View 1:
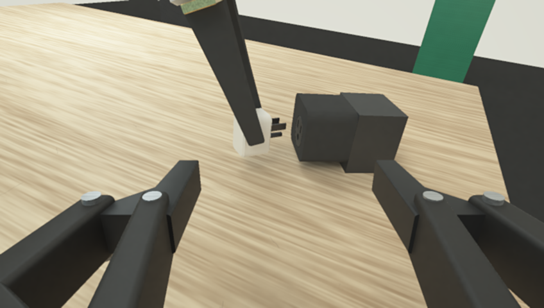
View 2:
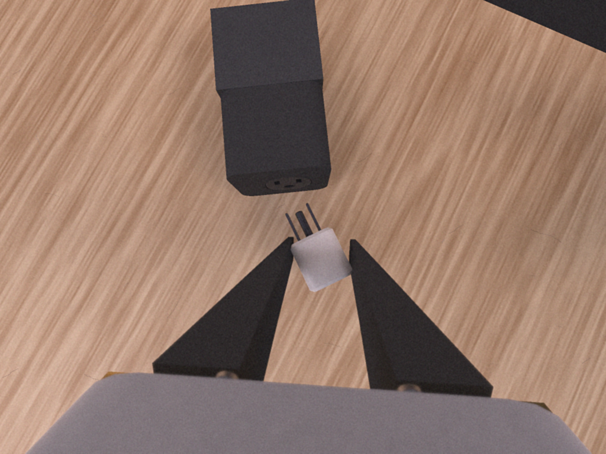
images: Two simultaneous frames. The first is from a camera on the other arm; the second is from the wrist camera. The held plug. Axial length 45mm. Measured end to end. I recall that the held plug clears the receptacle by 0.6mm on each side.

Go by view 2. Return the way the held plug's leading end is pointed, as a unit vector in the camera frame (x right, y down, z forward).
[-0.43, -0.89, 0.12]
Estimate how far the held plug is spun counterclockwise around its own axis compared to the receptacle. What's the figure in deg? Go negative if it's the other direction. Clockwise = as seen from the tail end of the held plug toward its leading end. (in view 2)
2
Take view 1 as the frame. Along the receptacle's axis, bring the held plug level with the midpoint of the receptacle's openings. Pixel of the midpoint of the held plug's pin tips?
[300, 128]
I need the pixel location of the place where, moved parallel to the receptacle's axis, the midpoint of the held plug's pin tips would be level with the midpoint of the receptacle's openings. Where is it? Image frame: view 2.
[294, 181]
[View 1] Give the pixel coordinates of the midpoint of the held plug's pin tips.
[282, 128]
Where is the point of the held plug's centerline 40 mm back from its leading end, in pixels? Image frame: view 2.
[328, 273]
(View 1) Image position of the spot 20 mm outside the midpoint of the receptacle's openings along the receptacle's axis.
[278, 130]
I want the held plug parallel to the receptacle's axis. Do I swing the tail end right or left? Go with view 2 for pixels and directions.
Left
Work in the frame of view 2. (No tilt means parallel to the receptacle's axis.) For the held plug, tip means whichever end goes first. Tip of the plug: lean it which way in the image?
Right
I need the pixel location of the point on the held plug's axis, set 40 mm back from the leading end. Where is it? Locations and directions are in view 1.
[242, 133]
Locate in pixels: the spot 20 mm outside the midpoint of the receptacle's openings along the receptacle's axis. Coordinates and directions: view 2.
[291, 216]
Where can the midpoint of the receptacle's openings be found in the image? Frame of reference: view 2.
[288, 184]
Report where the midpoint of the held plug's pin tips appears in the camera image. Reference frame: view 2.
[297, 210]
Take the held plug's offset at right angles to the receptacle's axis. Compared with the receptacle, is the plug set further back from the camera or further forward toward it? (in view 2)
Further forward
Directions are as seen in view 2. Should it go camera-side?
No.
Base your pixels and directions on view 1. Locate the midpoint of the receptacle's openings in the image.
[298, 131]
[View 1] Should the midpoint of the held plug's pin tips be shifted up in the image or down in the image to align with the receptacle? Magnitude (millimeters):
Down, 2.6 mm
